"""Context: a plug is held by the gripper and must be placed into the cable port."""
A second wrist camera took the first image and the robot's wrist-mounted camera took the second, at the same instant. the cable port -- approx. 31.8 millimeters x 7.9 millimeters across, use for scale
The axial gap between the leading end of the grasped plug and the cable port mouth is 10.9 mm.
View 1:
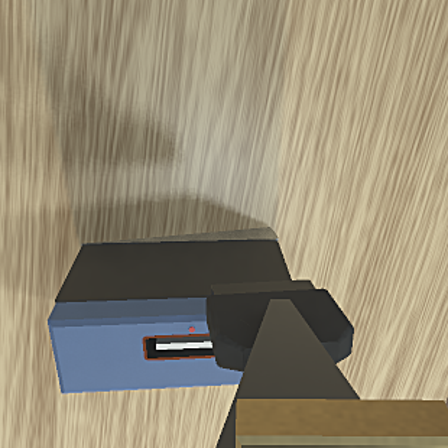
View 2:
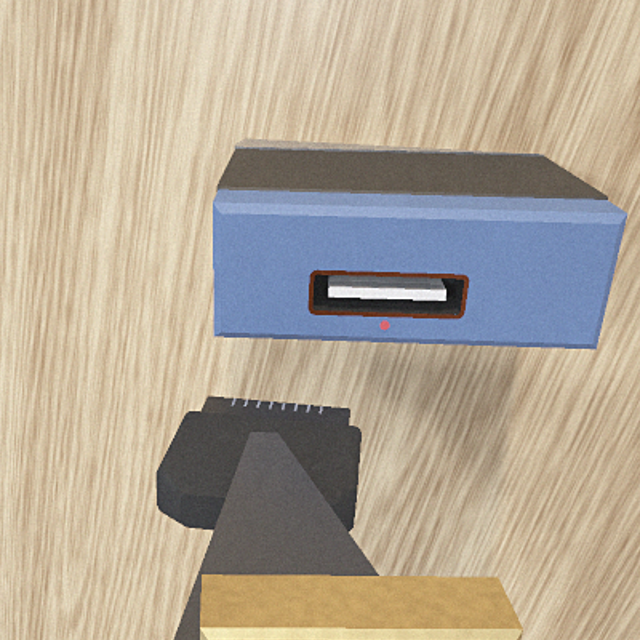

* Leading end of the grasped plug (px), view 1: (261, 292)
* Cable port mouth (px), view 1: (192, 346)
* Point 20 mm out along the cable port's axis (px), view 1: (192, 377)
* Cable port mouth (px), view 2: (387, 294)
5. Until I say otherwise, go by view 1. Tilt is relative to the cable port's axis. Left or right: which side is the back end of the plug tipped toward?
Right
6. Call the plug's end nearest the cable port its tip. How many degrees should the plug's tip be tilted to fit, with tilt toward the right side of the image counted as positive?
5.3°
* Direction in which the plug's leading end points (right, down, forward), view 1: [-0.21, -0.46, 0.86]
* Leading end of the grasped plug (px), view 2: (277, 416)
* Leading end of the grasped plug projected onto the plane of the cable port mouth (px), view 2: (279, 396)
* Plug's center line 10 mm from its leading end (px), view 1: (267, 305)
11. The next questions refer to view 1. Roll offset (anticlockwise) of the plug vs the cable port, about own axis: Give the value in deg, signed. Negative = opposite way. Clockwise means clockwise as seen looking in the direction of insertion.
-0.9
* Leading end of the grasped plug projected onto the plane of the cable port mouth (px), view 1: (257, 278)
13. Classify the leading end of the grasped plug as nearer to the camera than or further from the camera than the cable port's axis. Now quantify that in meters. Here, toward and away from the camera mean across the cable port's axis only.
Nearer, 0.0233 m
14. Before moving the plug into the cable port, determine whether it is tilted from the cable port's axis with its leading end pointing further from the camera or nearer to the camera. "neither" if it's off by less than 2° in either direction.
neither
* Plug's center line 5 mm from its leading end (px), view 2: (274, 427)
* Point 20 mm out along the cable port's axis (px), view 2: (396, 326)
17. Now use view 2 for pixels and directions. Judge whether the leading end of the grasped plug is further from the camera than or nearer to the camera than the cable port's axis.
Further
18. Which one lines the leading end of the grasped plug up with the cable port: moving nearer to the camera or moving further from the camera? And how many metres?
Nearer, 0.0215 m
